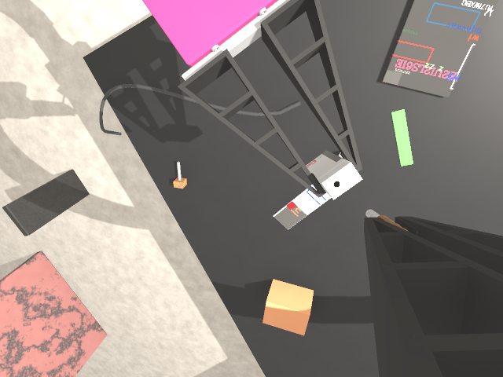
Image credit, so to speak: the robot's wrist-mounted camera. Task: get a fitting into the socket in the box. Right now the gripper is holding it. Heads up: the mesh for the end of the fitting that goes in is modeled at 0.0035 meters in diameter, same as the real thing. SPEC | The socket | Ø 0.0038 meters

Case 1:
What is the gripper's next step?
Swing the fitting's back end 2.3° down in the image, pivoting on its tip. Move the fitting 1.4 mm right. Then slide it straight in.
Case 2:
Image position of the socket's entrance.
[336, 184]
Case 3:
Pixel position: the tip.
[369, 213]
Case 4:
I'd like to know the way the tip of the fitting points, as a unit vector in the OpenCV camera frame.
[0.00, -0.19, 0.98]
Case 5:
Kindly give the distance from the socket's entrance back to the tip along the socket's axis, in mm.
56.5
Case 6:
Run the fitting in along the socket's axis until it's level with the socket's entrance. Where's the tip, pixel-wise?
[334, 183]
